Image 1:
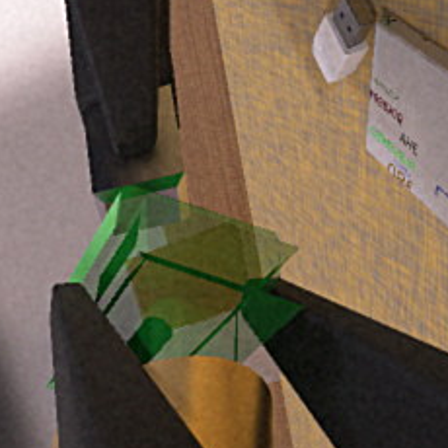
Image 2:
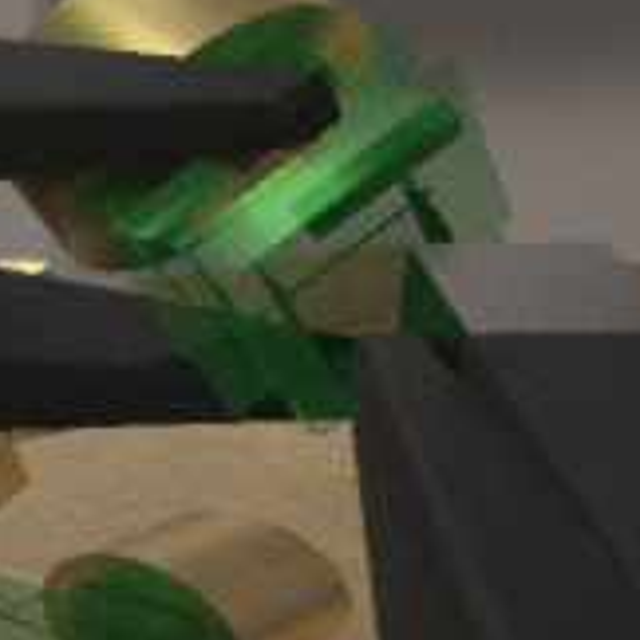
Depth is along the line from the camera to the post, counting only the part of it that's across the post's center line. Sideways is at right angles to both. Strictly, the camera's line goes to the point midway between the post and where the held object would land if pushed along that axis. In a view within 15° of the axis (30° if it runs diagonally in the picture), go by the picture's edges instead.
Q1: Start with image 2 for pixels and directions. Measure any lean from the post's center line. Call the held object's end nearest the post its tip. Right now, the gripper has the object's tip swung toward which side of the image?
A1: Right
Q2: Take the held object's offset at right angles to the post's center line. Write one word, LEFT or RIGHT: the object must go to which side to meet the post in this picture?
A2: RIGHT
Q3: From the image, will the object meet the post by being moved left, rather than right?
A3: No
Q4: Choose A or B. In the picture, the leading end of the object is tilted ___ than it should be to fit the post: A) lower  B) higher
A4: A
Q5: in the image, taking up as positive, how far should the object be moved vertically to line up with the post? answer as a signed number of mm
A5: +3 mm
